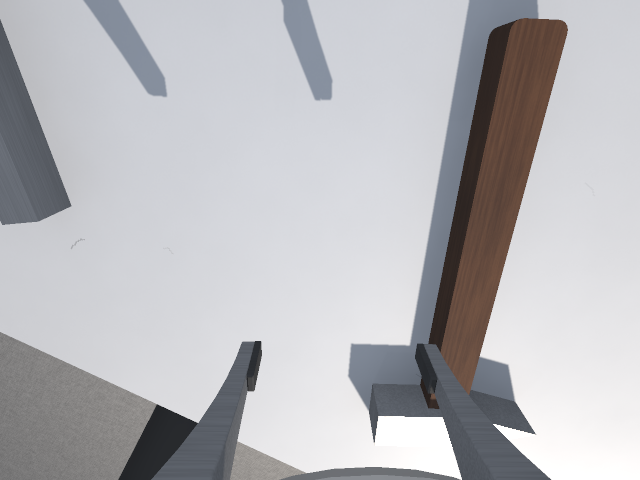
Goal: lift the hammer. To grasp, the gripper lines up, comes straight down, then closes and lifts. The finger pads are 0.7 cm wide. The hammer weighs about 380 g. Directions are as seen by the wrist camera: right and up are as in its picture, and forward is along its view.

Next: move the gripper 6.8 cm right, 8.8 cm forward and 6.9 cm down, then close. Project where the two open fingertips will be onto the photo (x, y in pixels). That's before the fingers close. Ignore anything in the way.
(392, 413) and (485, 414)

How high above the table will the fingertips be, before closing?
0.7 cm

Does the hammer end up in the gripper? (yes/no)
no
